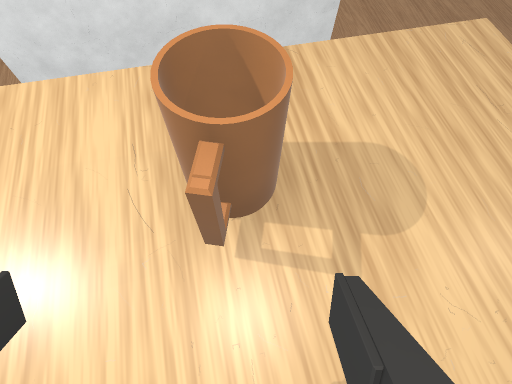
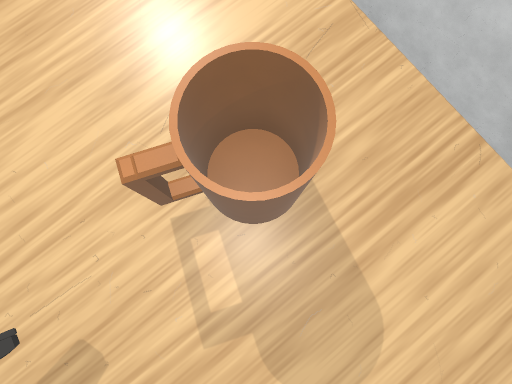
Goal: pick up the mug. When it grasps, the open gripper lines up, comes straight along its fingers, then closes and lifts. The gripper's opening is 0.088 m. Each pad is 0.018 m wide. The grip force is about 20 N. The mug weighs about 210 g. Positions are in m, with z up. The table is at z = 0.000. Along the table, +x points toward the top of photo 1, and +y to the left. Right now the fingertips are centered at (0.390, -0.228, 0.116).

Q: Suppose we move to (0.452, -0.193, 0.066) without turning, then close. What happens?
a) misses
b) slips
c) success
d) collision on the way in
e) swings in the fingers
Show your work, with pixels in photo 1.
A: Open fingertips: (56, 187) and (228, 189)
Their height above the table: 0.066 m
Way in: clear.
The fingers overlap it by 0.026 m from their tips.
Width at the pads: 0.014 m
Once gripped, the pads press on it head-on.
Weight: about 210 g
Center of mass: (227, 149)
The pads can hold that.
Answer: c

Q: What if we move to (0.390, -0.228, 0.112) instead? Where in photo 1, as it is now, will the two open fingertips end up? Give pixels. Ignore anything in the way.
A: (26, 298) and (328, 299)
